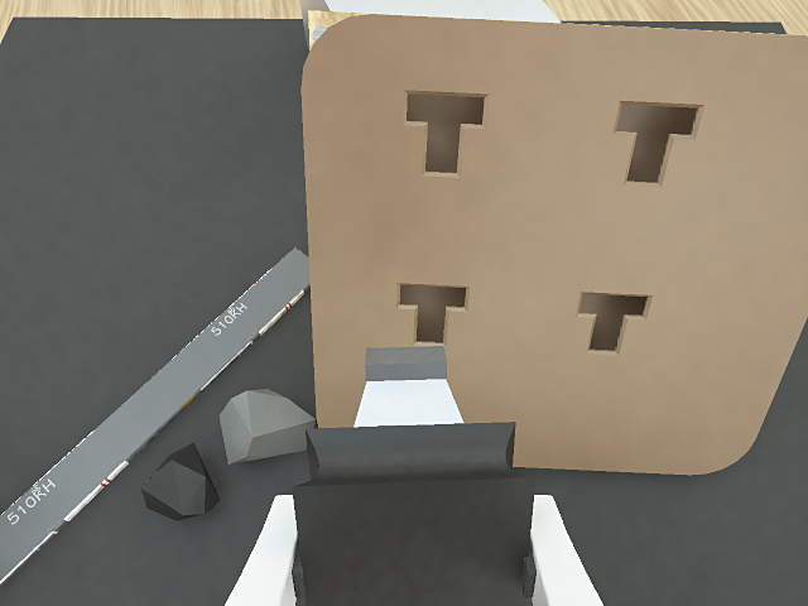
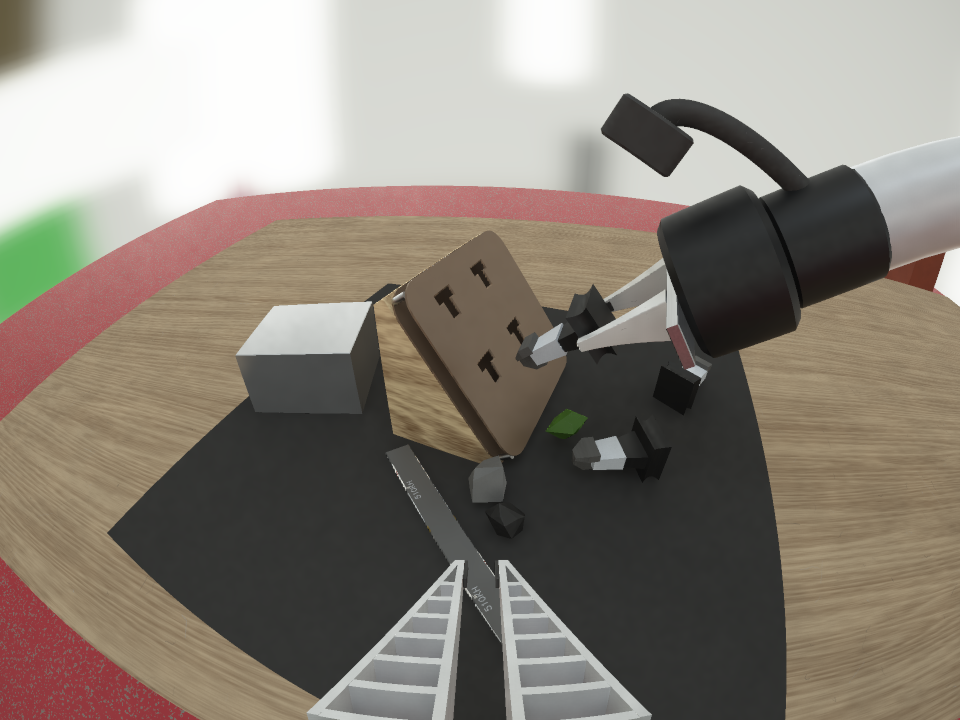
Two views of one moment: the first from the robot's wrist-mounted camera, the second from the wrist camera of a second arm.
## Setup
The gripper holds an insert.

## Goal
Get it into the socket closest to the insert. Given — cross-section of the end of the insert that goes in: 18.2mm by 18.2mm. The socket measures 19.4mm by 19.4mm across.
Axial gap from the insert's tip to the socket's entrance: 28.6 mm
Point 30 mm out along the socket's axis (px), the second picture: (526, 355)
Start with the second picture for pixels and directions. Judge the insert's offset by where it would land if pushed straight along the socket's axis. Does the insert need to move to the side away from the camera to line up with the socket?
Yes
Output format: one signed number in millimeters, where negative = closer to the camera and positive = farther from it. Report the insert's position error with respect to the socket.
-7.1
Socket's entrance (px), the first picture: (431, 316)
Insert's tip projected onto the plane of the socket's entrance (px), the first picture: (408, 312)
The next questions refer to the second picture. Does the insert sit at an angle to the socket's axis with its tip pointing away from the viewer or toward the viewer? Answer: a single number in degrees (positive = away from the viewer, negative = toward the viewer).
-1
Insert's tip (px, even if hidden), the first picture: (405, 365)
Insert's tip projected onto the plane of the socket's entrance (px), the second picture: (486, 372)
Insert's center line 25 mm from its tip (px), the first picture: (408, 423)
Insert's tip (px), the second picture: (520, 360)
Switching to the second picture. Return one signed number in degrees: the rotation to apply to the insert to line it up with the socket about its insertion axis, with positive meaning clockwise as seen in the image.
3
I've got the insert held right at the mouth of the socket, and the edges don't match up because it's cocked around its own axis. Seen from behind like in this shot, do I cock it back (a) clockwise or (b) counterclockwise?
a
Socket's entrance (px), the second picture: (491, 368)
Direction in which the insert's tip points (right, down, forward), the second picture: [-0.73, 0.38, 0.56]
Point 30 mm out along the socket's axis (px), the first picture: (432, 373)
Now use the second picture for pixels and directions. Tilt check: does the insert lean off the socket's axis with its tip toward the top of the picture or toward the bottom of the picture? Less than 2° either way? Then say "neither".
Down
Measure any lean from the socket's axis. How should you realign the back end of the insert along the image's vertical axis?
Tilt it down
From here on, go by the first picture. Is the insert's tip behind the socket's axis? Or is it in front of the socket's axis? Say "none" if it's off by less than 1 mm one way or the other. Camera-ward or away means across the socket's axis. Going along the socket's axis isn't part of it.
In front
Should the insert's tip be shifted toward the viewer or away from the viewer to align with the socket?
Away
